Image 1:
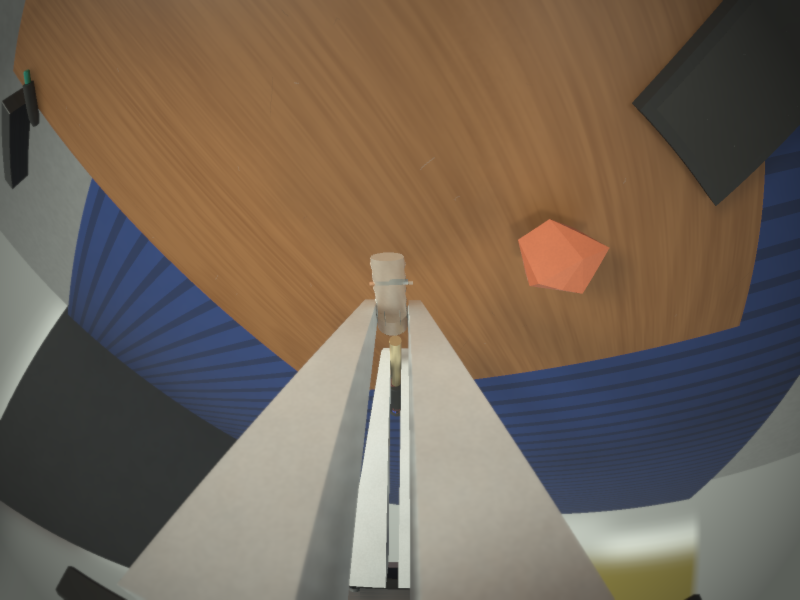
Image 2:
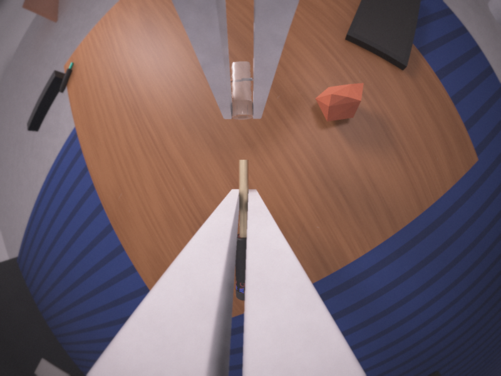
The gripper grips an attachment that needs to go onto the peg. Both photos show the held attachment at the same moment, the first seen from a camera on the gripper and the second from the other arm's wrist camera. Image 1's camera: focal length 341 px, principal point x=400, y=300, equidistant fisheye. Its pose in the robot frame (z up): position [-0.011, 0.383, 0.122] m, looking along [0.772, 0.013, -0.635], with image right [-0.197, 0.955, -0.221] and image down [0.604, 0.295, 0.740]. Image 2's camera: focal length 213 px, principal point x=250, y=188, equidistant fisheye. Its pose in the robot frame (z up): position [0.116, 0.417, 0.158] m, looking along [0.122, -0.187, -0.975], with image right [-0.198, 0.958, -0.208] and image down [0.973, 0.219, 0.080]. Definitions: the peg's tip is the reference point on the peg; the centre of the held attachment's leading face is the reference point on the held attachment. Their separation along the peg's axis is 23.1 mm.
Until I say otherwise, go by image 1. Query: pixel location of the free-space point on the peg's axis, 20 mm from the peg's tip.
x=394, y=314
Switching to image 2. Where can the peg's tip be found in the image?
x=243, y=159
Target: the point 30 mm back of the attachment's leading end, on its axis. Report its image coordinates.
x=241, y=68
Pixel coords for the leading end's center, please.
x=242, y=117
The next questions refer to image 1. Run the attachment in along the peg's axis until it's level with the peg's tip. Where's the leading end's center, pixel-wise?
x=394, y=353
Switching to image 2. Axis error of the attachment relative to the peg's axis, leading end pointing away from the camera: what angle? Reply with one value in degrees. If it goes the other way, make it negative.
-3
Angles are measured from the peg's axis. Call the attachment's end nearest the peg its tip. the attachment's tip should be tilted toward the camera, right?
no
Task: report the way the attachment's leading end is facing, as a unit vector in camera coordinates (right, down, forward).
[0.04, 1.00, 0.08]
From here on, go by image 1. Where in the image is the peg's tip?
x=395, y=340
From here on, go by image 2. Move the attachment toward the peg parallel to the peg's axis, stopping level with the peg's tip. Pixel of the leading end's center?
x=242, y=159
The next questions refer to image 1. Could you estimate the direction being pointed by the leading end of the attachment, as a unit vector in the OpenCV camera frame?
[0.04, 0.65, 0.76]
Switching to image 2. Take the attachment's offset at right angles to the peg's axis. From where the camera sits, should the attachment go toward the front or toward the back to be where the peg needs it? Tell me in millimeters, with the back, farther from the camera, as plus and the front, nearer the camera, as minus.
+6.3 mm
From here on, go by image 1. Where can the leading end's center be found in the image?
x=393, y=323
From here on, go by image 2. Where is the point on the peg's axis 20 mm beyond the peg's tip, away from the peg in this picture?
x=243, y=124
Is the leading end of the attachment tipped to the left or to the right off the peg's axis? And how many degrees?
Right, 2°
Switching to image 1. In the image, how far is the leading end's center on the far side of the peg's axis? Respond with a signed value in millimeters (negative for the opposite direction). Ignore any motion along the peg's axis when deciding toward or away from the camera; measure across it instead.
-6.3
